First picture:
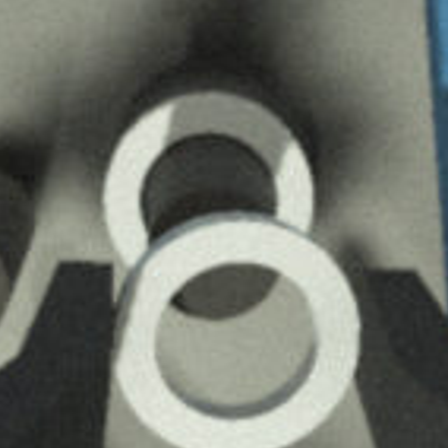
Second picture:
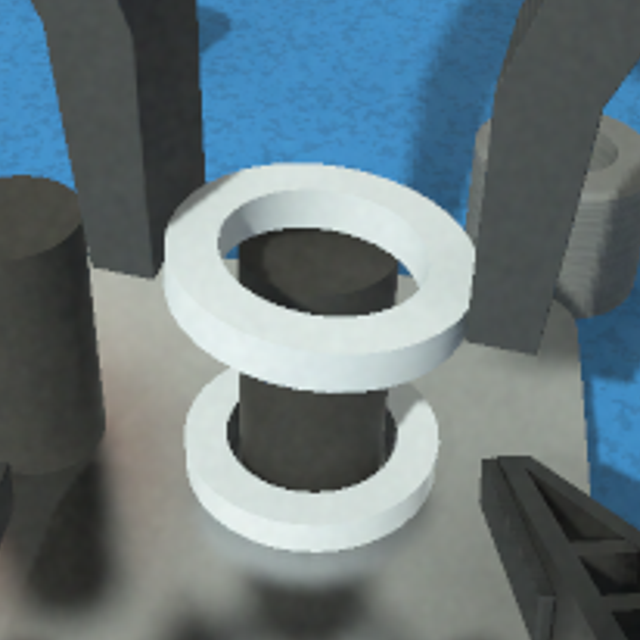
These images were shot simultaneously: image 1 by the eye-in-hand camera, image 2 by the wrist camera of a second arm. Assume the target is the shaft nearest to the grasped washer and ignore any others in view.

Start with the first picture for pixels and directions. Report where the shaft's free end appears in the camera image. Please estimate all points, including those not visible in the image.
(214, 255)
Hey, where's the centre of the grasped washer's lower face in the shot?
(232, 328)
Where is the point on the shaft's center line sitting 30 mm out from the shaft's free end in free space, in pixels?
(223, 334)
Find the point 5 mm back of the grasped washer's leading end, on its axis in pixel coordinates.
(237, 342)
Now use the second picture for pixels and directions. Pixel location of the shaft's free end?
(318, 245)
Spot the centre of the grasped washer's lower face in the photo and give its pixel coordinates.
(318, 287)
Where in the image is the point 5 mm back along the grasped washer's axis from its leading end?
(324, 249)
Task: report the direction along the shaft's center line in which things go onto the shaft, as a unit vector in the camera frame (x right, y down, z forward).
[-0.04, 0.81, 0.58]
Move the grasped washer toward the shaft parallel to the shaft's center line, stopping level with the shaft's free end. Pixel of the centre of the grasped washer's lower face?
(318, 299)
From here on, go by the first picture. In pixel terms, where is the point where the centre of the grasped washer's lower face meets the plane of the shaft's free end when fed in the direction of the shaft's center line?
(231, 324)
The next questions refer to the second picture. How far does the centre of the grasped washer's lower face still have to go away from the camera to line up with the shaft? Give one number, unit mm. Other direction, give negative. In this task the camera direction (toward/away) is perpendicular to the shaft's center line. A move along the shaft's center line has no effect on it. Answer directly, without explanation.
10
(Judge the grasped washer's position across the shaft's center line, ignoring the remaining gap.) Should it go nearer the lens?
No
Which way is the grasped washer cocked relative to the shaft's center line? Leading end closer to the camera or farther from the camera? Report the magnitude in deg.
1 degree farther
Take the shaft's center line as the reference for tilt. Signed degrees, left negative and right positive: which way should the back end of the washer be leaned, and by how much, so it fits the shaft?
-5°
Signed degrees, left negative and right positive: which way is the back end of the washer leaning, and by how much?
+5°
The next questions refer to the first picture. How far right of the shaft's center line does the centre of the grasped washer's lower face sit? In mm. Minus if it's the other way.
1
